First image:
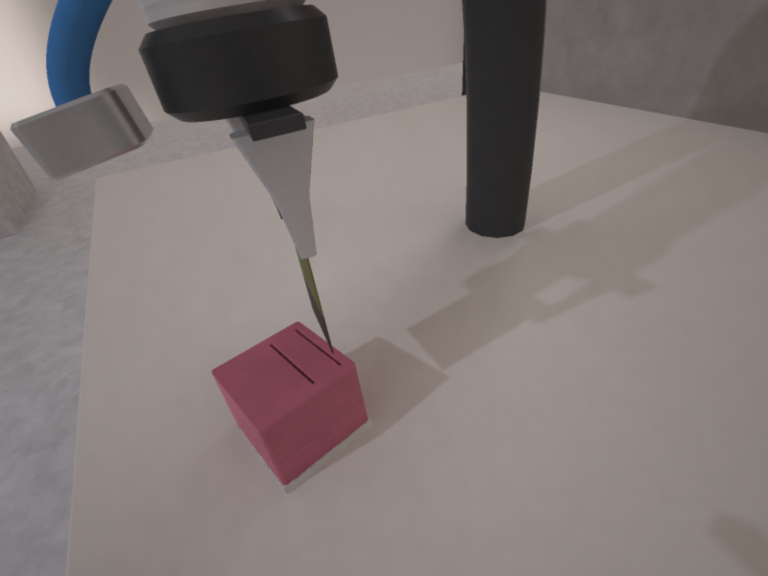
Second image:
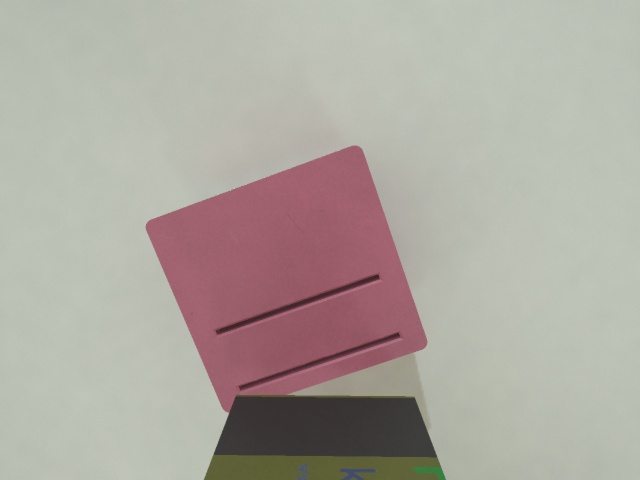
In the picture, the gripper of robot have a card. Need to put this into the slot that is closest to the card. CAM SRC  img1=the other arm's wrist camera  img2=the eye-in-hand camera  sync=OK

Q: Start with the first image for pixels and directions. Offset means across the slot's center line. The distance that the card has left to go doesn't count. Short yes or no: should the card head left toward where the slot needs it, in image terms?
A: Yes
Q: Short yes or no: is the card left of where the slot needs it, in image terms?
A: No
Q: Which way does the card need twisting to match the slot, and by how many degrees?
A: Counterclockwise, 20°
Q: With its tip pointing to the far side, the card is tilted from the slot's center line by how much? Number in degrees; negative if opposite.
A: 0
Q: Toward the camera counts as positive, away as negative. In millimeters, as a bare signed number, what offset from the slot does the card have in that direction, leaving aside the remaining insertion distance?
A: -3
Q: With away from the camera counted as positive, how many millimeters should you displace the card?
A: -3 mm
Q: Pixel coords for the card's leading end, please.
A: (322, 330)
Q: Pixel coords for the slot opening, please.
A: (316, 345)
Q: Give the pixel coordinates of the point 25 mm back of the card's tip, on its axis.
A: (314, 299)
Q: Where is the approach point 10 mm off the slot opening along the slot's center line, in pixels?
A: (313, 334)
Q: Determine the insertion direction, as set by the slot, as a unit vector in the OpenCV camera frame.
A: [0.14, 0.83, 0.54]
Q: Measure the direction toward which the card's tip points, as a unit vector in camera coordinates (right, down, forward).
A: [0.13, 0.83, 0.54]
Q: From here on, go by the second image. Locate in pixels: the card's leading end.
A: (325, 396)
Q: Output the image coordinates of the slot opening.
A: (318, 363)
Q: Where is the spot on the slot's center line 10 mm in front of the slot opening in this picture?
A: (318, 377)
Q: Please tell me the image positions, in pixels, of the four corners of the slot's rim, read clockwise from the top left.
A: (239, 386), (397, 334), (399, 339), (241, 391)
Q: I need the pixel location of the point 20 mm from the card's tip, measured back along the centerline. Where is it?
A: (325, 435)
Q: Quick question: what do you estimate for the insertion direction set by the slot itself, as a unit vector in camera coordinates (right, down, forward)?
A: [0.01, -0.17, 0.99]
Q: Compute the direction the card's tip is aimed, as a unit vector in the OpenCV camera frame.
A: [0.01, -0.17, 0.99]
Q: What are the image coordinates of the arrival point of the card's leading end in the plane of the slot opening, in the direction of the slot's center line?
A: (325, 382)
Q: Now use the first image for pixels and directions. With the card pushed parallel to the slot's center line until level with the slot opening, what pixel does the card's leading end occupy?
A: (325, 340)
